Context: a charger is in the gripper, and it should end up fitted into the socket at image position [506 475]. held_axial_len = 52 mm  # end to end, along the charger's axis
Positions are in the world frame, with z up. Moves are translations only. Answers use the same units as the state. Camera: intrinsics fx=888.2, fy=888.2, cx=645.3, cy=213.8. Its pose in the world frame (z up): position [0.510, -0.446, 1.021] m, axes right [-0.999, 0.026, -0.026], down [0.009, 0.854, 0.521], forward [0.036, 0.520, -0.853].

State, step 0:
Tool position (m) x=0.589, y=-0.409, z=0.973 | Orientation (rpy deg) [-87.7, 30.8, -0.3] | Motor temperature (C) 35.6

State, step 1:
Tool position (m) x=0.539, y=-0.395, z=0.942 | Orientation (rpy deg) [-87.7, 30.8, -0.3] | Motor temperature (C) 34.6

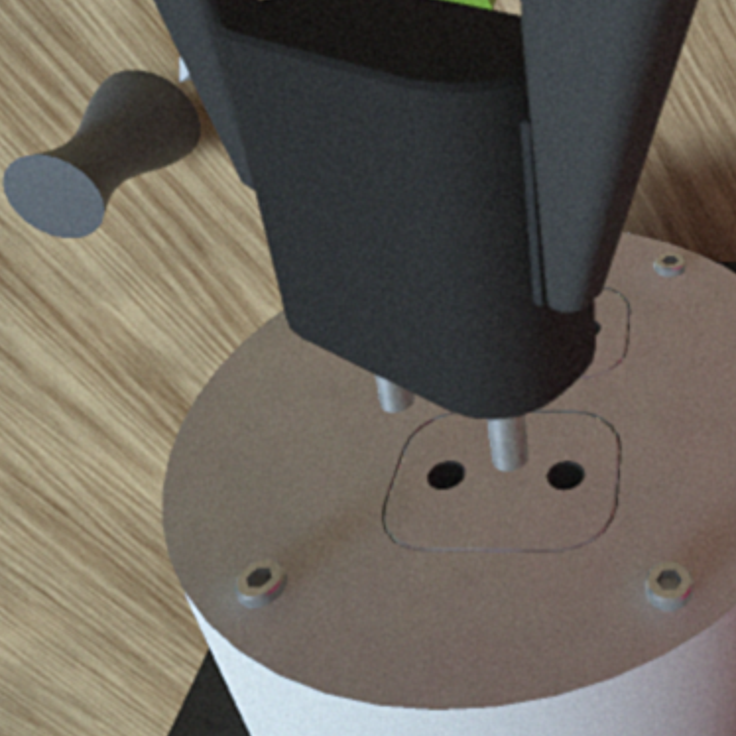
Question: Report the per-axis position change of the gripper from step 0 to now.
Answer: x=-0.050, y=0.014, z=-0.031
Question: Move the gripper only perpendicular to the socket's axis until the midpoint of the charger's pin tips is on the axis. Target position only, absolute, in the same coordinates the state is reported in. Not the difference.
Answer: x=0.538, y=-0.395, z=0.925
